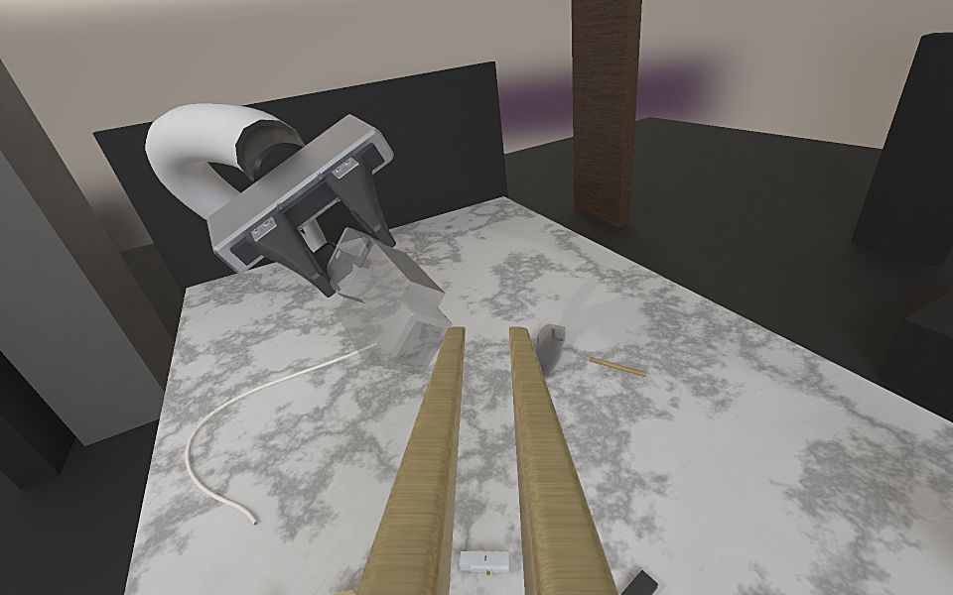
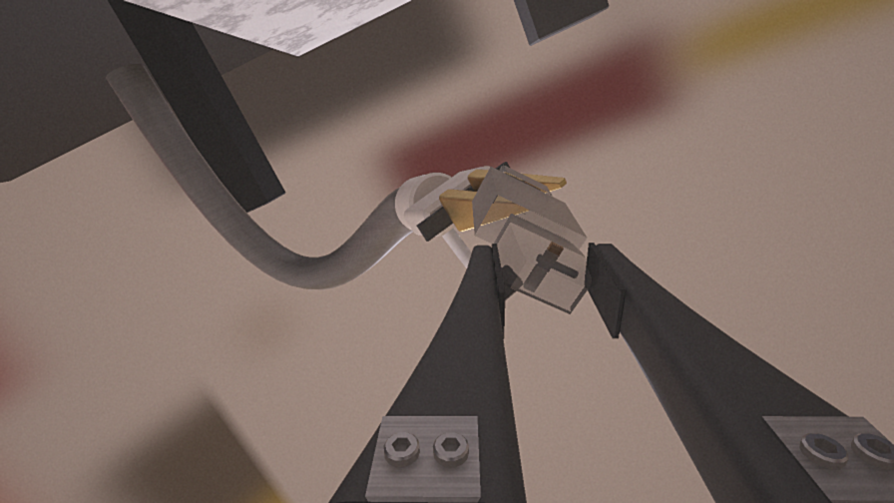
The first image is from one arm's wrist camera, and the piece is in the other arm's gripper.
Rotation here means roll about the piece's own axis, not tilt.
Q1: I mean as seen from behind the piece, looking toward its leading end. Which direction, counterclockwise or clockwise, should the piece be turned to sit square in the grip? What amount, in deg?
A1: counterclockwise, 27.3°
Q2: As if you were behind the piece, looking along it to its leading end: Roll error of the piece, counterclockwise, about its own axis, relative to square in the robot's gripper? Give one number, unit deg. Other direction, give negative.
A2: -27.3
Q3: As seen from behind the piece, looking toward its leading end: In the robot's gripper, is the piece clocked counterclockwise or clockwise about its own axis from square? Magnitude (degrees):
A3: clockwise, 27.3°
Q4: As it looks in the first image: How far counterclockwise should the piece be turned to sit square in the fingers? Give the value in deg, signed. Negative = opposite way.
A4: -27.3
